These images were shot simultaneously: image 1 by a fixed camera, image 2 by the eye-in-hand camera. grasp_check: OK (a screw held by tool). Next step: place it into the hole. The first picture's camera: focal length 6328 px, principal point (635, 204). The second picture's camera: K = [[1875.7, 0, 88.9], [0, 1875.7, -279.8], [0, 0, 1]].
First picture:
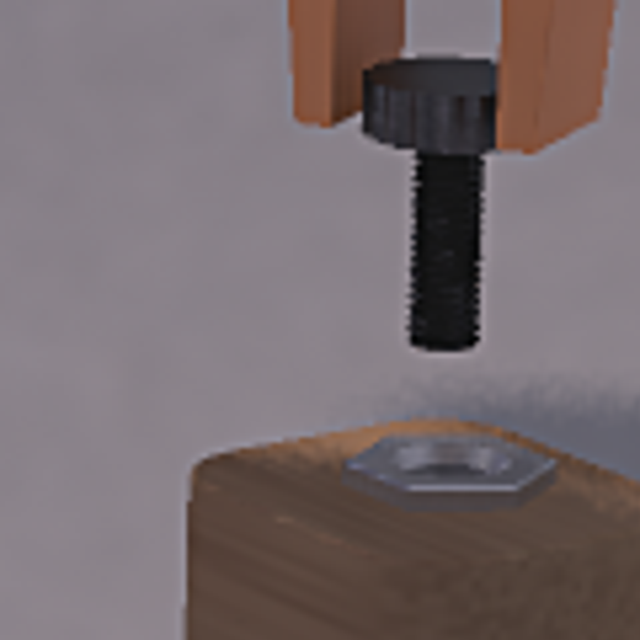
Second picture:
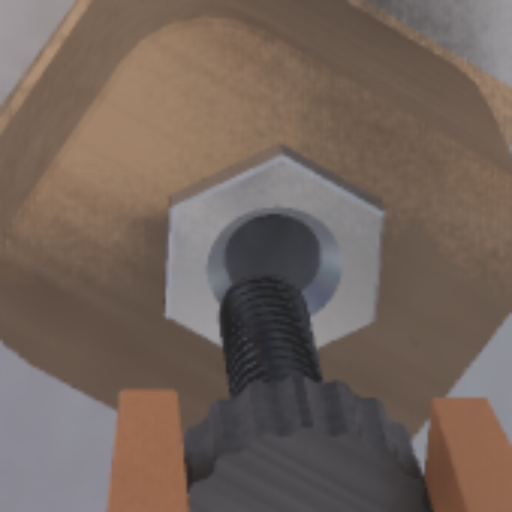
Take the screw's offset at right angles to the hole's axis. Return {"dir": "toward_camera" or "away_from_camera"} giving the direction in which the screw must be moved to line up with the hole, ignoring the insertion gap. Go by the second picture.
{"dir": "away_from_camera"}
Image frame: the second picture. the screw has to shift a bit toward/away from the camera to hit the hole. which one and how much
away, 3.5 mm
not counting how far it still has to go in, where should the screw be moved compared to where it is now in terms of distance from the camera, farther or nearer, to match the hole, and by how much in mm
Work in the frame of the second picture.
farther, 3.5 mm
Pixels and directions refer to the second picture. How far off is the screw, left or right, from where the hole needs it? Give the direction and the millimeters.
1.8 mm left
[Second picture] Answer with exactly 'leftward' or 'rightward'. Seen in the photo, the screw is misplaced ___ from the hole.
leftward
